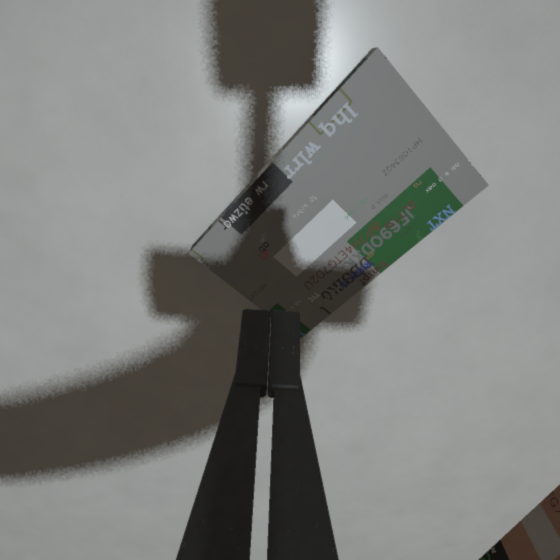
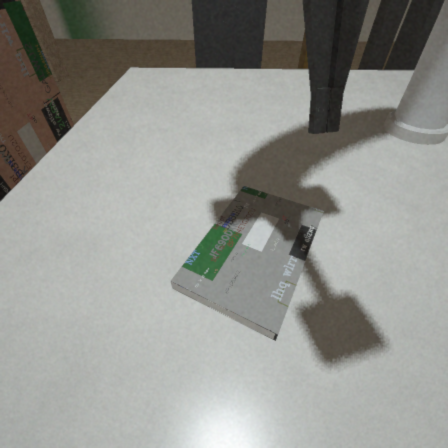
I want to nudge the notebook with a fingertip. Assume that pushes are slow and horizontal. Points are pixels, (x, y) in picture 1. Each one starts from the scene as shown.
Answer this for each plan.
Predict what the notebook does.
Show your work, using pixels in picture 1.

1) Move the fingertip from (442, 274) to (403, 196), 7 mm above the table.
Center of mass: (330, 217)
Looking along the push, its line passes 40 mm right of the center of mass.
Pushing on the right turns it counterclockwise.
Answer: It slides, and turns counterclockwise by about 20° (seen from above).

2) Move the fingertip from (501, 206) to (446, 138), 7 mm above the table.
Center of mass: (330, 217)
Looking along the push, its line passes 70 mm right of the center of mass.
Pushing on the right turns it counterclockwise.
Answer: It slides, and turns counterclockwise by about 20° (seen from above).

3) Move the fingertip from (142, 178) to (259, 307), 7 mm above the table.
Center of mass: (330, 217)
Looking along the push, its line passes 70 mm right of the center of mass.
Pushing on the right turns it counterclockwise.
Answer: It slides, and turns counterclockwise by about 35° (seen from above).

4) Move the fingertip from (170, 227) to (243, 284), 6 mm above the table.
Center of mass: (330, 217)
Looking along the push, its line passes 68 mm right of the center of mass.
Pushing on the right turns it counterclockwise.
Answer: It slides, and turns counterclockwise by about 25° (seen from above).

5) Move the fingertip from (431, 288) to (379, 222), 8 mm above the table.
Center of mass: (330, 217)
Looking along the push, its line passes 19 mm right of the center of mass.
Pushing on the right turns it counterclockwise.
Answer: It slides, and turns counterclockwise by about 10° (seen from above).

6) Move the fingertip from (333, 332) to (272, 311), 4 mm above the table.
Center of mass: (330, 217)
Looking along the push, its line passes 74 mm left of the center of mass.
Pushing on the left turns it clockwise.
Answer: It slides, and turns clockwise by about 20° (seen from above).

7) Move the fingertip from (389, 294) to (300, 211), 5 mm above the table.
Center of mass: (330, 217)
Looking along the push, its line passes 10 mm left of the center of mass.
Pushing on the left turns it clockwise.
Answer: It slides, and turns clockwise by about 25° (seen from above).

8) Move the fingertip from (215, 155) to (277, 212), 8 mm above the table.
Center of mass: (330, 217)
Looking along the push, its line passes 18 mm right of the center of mass.
Pushing on the right turns it counterclockwise.
Answer: It slides, and turns counterclockwise by about 10° (seen from above).
